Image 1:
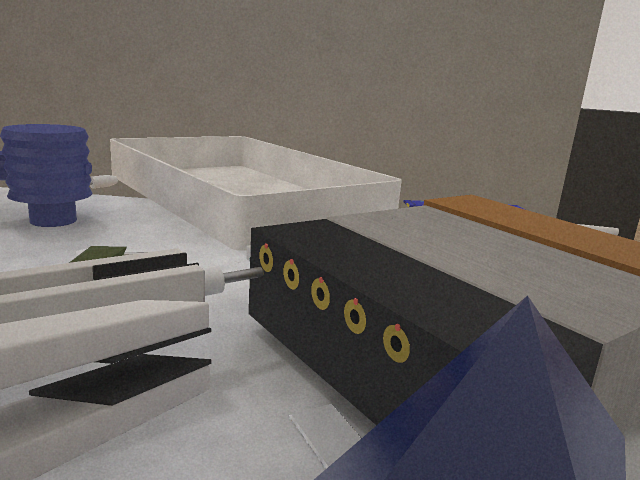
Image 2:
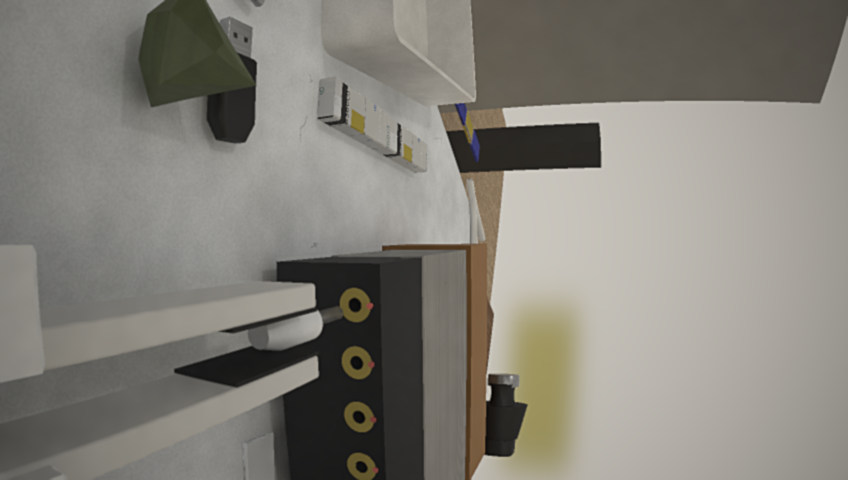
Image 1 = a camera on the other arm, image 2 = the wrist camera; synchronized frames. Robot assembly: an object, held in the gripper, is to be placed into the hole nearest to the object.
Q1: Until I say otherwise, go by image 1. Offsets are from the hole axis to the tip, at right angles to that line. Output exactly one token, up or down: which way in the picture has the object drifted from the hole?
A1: down

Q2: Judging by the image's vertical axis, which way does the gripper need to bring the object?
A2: Up

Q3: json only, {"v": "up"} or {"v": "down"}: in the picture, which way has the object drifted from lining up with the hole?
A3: {"v": "down"}
